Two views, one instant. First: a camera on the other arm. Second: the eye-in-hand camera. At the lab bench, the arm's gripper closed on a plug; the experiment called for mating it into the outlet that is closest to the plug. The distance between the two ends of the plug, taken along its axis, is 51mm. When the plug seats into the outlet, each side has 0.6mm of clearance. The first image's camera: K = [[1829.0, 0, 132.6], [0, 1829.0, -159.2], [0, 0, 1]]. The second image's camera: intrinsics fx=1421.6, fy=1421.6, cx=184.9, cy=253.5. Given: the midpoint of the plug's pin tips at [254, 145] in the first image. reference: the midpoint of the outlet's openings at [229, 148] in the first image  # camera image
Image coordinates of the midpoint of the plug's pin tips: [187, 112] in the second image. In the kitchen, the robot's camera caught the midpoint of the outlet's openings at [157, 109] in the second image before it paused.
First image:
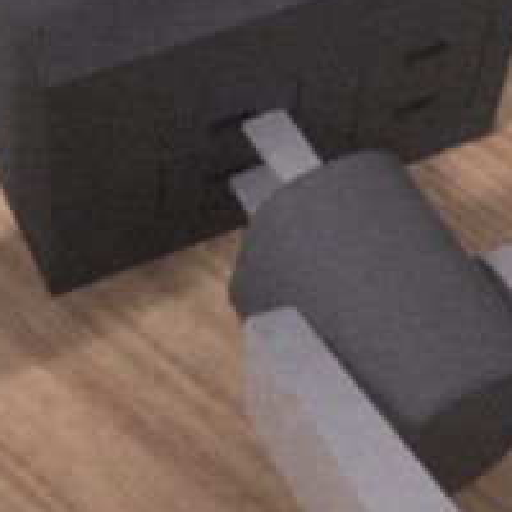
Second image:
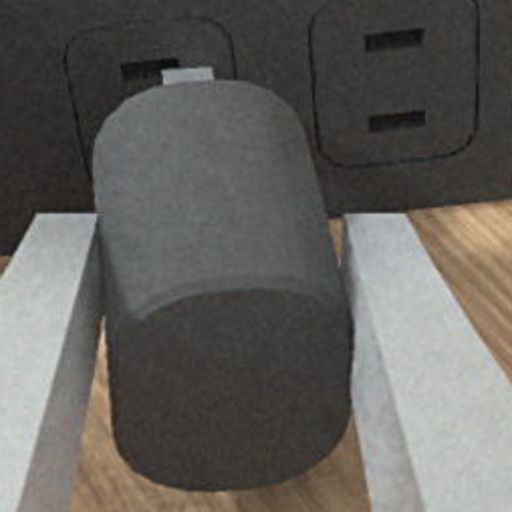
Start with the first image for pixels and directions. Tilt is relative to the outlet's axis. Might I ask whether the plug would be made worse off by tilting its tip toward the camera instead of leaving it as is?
Yes

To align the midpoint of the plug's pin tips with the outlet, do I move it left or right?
left

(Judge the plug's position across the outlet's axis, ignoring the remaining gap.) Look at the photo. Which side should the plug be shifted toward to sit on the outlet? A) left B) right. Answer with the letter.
A

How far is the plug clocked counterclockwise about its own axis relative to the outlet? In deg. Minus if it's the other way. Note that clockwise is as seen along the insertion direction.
-6

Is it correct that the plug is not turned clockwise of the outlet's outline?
No

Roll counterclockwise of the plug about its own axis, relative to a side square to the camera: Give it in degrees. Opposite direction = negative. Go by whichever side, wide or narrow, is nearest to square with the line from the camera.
-29

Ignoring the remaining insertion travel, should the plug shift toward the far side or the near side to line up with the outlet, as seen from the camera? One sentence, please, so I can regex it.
It should shift toward the near side.

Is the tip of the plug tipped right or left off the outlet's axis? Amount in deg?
3° left
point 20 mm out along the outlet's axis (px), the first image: [294, 261]
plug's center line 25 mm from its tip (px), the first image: [347, 283]
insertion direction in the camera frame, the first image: [-0.40, -0.65, 0.64]
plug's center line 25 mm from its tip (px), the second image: [207, 235]
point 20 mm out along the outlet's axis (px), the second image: [159, 205]
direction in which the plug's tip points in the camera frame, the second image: [-0.09, -0.65, 0.75]
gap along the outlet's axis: 0.4 mm
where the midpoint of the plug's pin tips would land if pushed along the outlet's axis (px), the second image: [187, 111]
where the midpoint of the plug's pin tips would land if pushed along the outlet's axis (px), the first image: [253, 143]

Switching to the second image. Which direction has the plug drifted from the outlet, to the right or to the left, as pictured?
It has drifted to the right.

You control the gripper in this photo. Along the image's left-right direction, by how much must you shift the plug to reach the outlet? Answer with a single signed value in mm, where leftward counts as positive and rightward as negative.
+4.0 mm

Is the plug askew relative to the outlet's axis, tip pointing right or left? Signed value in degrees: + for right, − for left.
-4
